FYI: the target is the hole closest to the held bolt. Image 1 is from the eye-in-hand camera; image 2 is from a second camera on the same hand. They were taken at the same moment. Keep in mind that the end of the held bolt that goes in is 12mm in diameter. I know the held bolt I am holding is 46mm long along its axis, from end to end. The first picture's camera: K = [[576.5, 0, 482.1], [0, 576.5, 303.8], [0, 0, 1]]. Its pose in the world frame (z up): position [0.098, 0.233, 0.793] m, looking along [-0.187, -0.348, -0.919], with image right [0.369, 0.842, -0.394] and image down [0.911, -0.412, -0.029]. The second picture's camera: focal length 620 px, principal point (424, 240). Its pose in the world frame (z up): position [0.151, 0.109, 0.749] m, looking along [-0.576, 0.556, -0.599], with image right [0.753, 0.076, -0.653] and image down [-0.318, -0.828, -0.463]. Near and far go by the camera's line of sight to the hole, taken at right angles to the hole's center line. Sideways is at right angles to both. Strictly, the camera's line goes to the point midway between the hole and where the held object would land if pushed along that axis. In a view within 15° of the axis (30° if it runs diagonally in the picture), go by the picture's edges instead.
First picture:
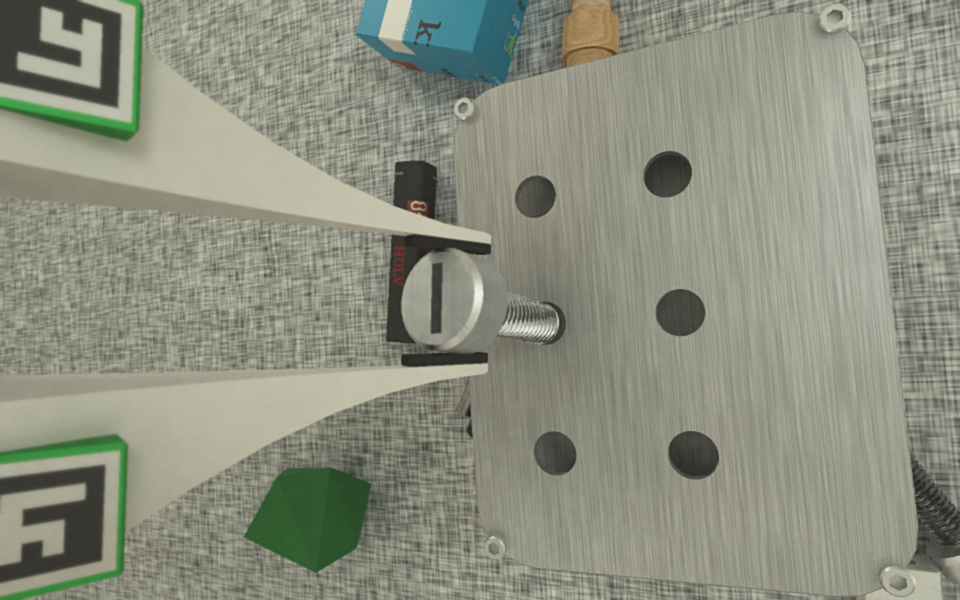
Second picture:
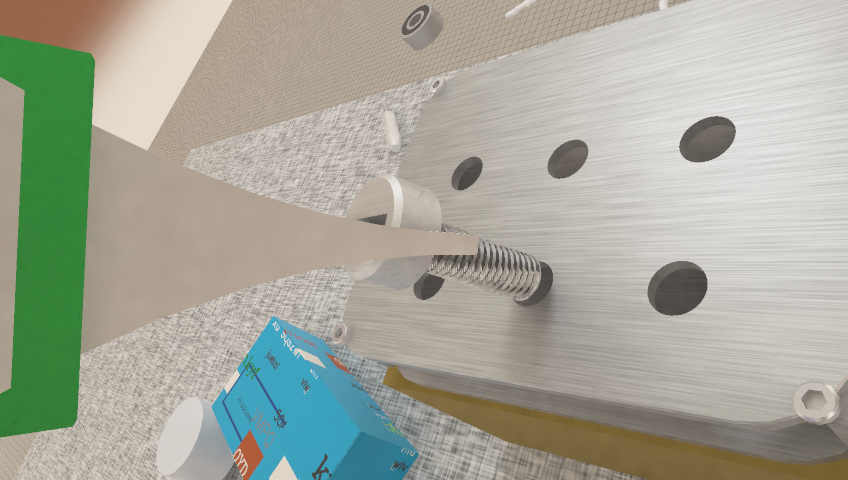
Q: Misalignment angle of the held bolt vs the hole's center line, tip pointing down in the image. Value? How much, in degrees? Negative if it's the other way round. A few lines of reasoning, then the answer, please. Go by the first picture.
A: Tip at (541, 324)
30 mm back along its center line: (479, 308)
If it were straight, that would be at (502, 324)
The difference has a component of 15.9 px up in the image
At about 4.23 px/mm, that's 15.9 / 4.23 = 3.8 mm
Its tail end leans asin(3.8 / 30) = 7° that way, so its tip points down in the image
Final answer: 7
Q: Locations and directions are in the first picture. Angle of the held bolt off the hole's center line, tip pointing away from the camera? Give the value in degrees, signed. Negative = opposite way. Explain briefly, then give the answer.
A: Tip at (541, 324)
30 mm back along its center line: (479, 308)
If it were straight, that would be at (502, 324)
The difference has a component of 24.1 px away from the camera
At about 3.91 px/mm, that's 24.1 / 3.91 = 6.2 mm
Its tail end leans asin(6.2 / 30) = 12° that way, so its tip points towards the camera
Final answer: -12
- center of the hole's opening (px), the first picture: (544, 323)
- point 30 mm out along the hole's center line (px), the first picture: (507, 323)
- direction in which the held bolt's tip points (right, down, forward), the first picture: [0.57, 0.15, 0.81]
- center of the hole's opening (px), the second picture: (531, 283)
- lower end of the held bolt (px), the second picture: (524, 278)
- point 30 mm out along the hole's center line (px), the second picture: (456, 226)
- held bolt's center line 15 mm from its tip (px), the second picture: (479, 262)
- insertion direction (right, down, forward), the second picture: [0.65, 0.46, 0.60]
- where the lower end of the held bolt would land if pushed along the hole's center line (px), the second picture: (532, 283)
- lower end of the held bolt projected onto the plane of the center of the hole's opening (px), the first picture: (544, 323)
